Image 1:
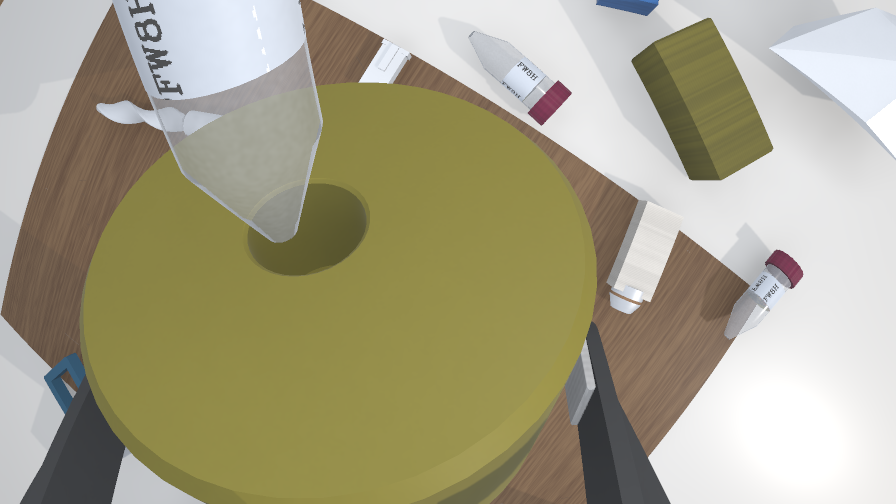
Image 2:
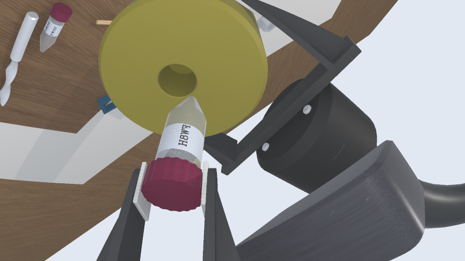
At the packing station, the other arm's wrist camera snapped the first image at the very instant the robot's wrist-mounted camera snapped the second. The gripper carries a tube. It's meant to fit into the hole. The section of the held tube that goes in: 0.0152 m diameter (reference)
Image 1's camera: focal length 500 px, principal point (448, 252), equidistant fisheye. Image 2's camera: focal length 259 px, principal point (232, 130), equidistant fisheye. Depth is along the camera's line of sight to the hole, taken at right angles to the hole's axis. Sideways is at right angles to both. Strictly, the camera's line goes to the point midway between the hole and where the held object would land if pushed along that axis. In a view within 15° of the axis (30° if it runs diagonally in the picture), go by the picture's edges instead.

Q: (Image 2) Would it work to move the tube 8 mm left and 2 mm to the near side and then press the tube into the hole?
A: Not yet. Swing the tube's tail end 2° right, pivoting on its leading end. Then make that move, and guide it straight in.
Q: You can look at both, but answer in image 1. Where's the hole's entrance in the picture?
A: (304, 222)
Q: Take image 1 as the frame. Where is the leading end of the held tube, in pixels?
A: (282, 230)
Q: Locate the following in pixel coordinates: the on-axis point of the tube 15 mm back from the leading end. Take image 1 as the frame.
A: (245, 125)
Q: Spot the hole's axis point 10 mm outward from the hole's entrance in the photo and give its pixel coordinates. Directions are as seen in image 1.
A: (288, 168)
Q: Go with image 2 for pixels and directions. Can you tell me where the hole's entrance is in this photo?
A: (177, 81)
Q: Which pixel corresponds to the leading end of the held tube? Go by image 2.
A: (191, 99)
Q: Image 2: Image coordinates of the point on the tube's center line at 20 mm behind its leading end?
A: (184, 133)
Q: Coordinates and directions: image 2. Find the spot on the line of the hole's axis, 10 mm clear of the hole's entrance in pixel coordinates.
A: (173, 95)
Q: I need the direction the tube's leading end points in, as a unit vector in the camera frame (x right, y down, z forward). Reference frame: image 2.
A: [0.02, -0.70, 0.72]
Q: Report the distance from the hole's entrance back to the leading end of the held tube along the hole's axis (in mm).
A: 8
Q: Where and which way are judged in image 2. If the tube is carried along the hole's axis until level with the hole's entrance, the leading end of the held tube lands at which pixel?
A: (193, 89)
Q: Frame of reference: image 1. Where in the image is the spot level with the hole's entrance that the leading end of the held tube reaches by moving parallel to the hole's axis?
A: (296, 269)
